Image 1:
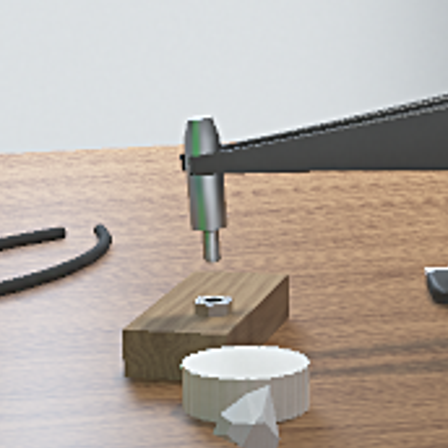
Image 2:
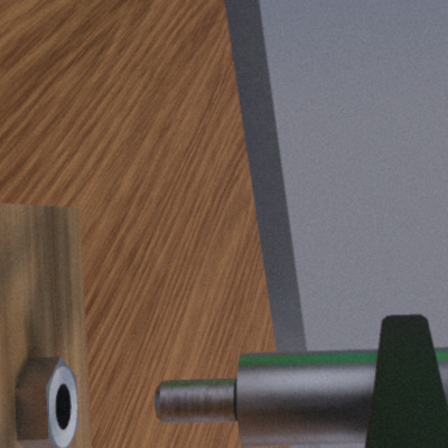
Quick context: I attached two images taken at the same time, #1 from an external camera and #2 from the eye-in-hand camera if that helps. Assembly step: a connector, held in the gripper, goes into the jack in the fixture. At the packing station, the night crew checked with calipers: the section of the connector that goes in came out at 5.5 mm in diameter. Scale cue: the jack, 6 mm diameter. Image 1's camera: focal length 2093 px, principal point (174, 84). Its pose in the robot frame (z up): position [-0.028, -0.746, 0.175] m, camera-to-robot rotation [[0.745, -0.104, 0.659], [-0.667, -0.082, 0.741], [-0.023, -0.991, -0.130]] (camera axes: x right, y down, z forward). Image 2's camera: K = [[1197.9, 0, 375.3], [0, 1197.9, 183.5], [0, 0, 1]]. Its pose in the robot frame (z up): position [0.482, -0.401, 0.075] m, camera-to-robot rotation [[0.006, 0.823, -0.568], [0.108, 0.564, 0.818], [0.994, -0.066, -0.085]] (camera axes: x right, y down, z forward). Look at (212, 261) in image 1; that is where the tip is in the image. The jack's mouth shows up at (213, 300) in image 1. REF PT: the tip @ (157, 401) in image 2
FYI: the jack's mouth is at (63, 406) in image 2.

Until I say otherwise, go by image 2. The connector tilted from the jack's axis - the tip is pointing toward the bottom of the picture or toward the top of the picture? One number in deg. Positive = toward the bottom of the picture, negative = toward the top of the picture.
-1

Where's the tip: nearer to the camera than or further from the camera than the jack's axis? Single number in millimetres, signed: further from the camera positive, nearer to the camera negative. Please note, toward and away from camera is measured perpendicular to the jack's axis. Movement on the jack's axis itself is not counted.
0

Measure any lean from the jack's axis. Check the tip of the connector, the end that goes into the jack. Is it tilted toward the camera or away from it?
Toward the camera

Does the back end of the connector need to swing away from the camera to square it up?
No
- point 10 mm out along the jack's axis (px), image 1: (212, 269)
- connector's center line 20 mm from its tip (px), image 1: (207, 199)
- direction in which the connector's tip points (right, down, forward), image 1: [0.09, 0.99, 0.08]
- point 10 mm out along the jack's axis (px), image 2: (138, 402)
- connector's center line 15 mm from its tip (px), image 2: (273, 398)
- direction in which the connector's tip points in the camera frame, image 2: [-1.00, 0.03, 0.01]
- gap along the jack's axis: 12 mm
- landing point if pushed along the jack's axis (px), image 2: (63, 406)
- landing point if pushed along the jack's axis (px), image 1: (213, 300)

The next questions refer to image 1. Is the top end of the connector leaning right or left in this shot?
Left.

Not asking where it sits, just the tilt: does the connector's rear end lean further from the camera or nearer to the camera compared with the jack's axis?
further

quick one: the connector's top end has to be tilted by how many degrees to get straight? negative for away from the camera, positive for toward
+3°
